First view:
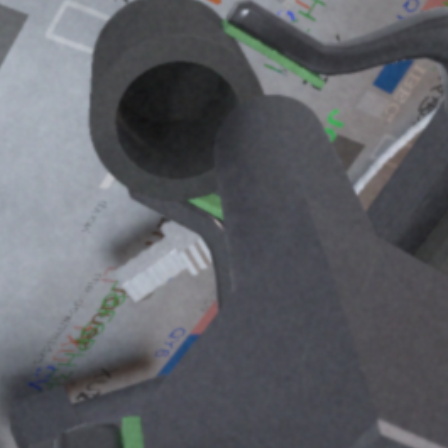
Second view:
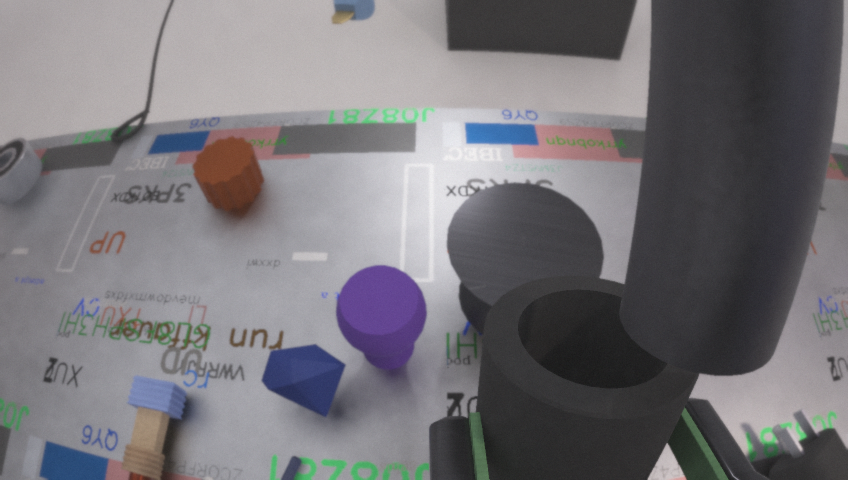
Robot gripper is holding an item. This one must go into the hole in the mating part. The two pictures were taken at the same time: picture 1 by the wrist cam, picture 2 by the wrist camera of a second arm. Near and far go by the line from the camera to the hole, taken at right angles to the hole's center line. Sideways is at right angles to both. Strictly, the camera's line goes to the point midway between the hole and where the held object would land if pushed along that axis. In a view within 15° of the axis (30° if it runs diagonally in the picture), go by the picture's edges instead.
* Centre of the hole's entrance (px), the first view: [178, 121]
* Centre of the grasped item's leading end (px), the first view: [270, 148]
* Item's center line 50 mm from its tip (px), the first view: [325, 334]
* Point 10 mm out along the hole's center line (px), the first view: [184, 144]
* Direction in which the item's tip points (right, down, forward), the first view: [0.09, -0.35, 0.93]
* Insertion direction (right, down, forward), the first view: [0.02, -0.36, 0.93]
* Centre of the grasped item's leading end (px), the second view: [699, 322]
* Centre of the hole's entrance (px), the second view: [596, 332]
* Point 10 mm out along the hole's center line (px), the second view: [610, 269]
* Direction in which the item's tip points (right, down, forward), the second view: [0.02, 0.92, 0.40]
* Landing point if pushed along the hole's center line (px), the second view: [671, 392]
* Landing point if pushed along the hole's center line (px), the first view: [259, 124]
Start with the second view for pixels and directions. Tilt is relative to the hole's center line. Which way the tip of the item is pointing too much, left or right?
It points too much to the right.
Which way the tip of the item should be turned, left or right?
It should be turned to the left.
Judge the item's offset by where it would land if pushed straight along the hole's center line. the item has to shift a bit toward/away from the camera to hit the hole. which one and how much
away, 7.2 mm
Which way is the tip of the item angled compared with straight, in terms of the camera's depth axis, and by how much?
Toward the camera, 2.3°
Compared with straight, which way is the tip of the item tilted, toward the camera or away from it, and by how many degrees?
Toward the camera, 2.3°
